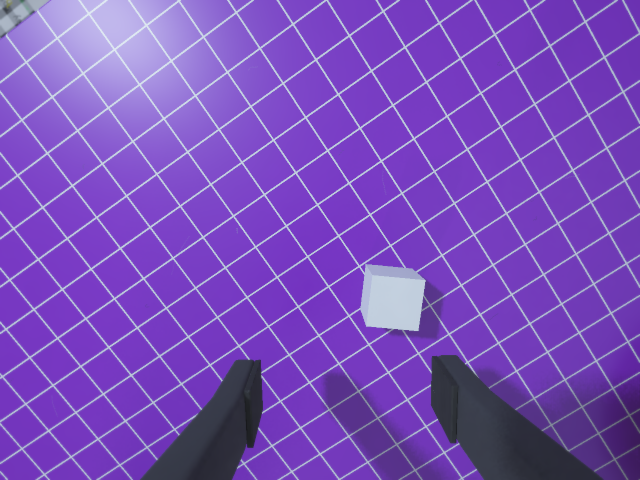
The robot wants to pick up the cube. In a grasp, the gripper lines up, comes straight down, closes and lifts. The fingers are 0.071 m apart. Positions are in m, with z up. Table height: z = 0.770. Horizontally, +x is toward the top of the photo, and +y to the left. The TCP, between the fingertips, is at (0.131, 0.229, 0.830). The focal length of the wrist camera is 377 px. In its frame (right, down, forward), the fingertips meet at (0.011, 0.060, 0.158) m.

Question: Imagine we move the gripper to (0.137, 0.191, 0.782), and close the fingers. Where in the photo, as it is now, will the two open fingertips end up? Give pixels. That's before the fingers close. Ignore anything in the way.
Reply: (346, 329) and (476, 326)

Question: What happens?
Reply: It's held firmly, and lifts cleanly.

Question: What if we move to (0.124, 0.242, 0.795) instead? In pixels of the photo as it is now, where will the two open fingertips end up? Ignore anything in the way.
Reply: (248, 362) and (386, 359)

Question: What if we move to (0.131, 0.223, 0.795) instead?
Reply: (284, 348) and (422, 345)

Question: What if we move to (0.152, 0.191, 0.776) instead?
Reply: (344, 298) and (472, 295)
